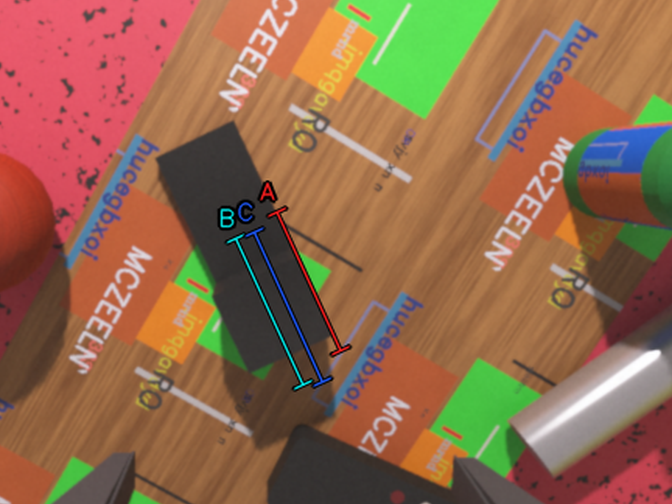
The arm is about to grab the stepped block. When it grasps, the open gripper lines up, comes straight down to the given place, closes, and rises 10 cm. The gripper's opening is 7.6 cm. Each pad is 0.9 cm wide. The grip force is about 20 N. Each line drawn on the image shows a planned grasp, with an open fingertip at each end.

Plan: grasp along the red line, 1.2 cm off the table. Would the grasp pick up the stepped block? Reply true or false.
true
